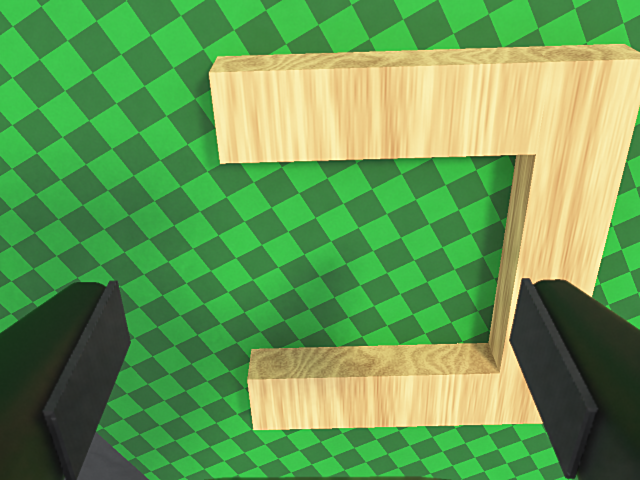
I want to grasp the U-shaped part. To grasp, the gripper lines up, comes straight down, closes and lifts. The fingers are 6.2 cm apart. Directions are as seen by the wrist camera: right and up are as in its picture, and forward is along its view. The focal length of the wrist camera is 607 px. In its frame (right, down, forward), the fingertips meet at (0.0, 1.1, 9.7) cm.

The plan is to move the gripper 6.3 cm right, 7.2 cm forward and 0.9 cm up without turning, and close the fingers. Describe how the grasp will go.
It's held firmly, and lifts cleanly.

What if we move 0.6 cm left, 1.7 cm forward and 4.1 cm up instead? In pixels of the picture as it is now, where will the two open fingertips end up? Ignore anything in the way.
(124, 83) and (454, 81)
